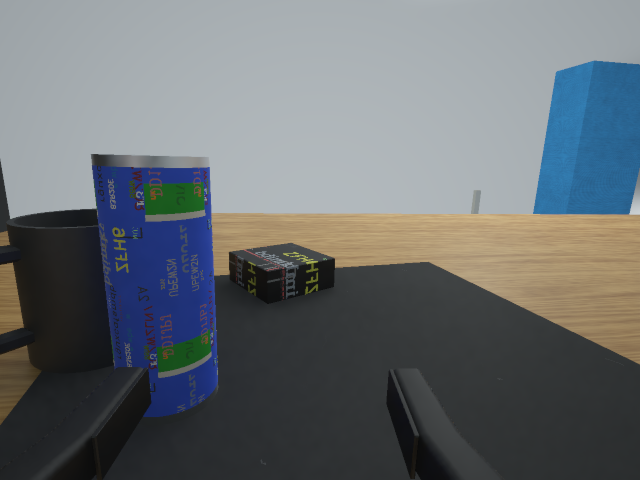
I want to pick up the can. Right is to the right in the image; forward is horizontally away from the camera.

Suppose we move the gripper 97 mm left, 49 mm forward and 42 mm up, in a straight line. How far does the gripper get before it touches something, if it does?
All the way

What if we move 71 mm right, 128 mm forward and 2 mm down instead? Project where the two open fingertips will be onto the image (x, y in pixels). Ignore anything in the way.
(350, 268) and (458, 270)

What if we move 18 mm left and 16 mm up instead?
(82, 336) and (329, 338)

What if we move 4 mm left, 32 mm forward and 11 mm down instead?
(179, 358) and (360, 359)
